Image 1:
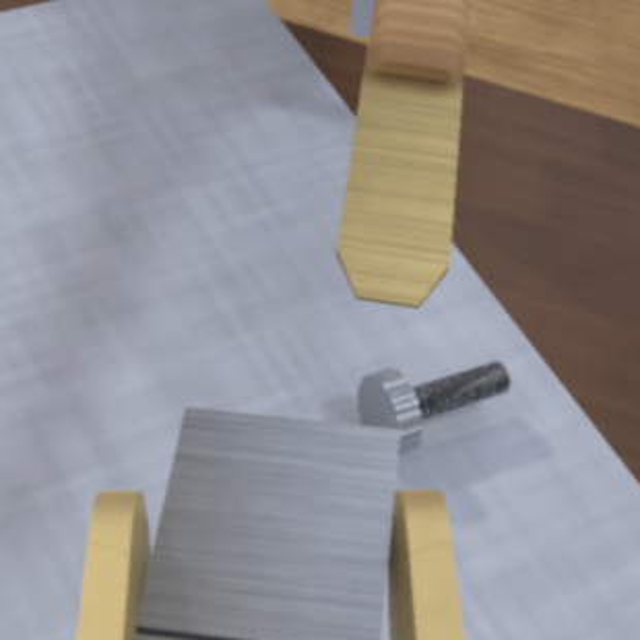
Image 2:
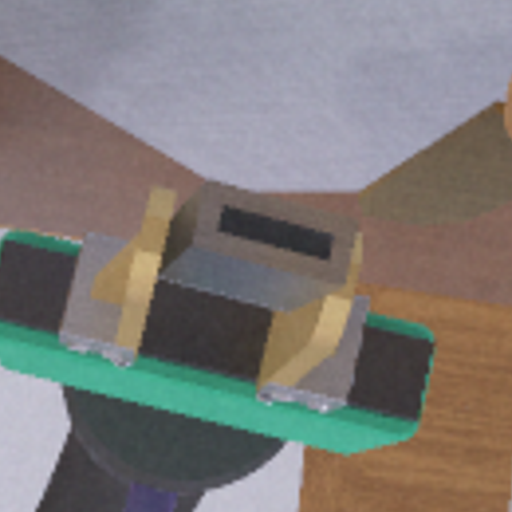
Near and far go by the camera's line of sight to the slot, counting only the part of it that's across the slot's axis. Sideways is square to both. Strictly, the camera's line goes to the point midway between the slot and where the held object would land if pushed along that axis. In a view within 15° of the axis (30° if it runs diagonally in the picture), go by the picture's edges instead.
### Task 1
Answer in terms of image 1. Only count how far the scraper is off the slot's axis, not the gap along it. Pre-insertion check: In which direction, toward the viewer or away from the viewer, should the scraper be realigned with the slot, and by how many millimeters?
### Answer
Away from the viewer, 0.9 mm

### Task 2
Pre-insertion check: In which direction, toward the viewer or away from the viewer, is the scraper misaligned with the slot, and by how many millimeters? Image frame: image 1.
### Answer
Toward the viewer, 0.9 mm

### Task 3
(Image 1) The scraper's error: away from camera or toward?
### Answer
Toward the camera.

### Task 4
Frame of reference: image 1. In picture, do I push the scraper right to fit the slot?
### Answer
No
